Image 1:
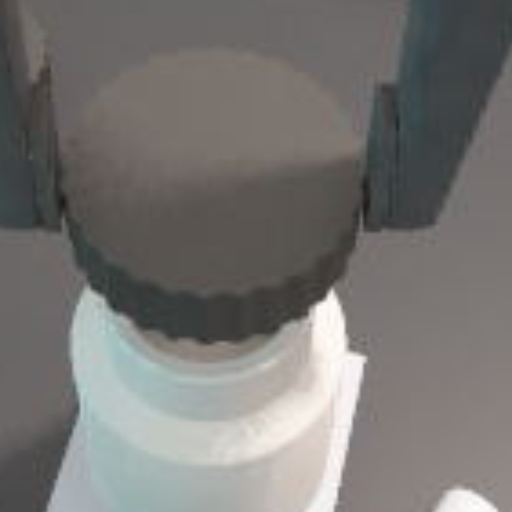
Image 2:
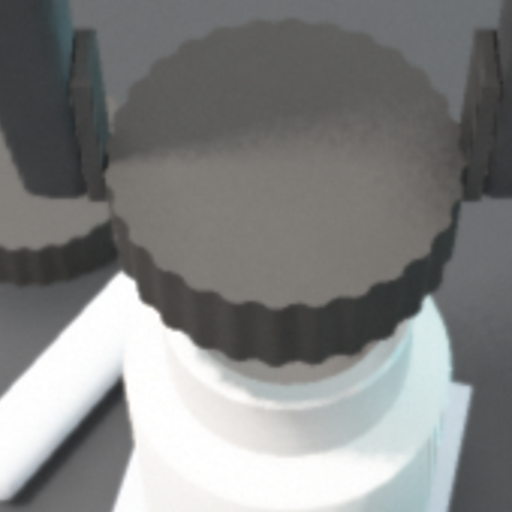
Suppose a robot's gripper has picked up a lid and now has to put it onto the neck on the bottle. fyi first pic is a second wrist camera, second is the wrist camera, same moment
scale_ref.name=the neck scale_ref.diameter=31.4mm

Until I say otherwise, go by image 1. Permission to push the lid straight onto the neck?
Yes. It's lined up and straight, so push it straight on.
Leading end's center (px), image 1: (212, 216)
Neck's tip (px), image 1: (208, 281)
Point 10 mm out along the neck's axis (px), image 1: (208, 244)
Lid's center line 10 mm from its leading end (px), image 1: (212, 172)
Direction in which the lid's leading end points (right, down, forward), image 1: [0.00, 0.58, 0.82]
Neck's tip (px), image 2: (288, 290)
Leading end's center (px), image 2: (284, 215)
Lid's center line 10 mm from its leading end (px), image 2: (284, 163)
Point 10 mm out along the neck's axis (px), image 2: (288, 244)
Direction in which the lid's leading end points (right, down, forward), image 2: [0.00, 0.61, 0.79]
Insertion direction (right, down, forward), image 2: [0.00, 0.61, 0.79]
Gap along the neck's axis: 16 mm
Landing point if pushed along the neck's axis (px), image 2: (283, 293)
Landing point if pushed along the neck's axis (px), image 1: (212, 279)
